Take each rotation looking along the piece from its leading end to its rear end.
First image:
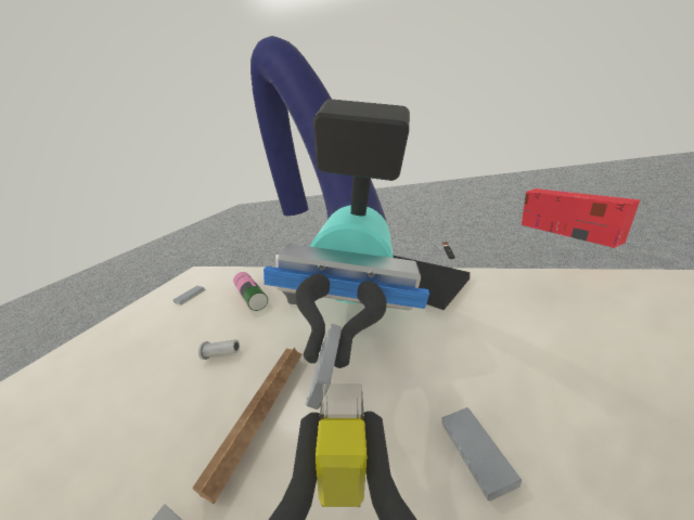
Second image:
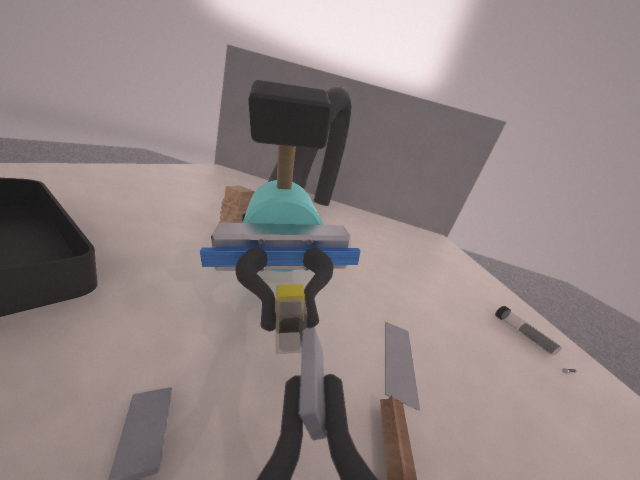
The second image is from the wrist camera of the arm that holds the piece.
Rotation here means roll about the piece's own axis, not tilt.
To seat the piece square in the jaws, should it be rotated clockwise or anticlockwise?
Anticlockwise
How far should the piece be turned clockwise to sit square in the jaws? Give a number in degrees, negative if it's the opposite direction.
-13
